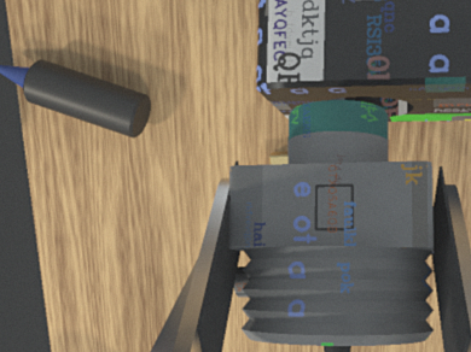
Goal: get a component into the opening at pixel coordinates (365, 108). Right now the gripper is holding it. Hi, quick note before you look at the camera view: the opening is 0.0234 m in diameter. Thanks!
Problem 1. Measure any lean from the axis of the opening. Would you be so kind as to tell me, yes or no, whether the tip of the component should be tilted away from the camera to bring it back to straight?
No
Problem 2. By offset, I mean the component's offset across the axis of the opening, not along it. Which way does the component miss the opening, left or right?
left
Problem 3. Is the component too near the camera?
Yes
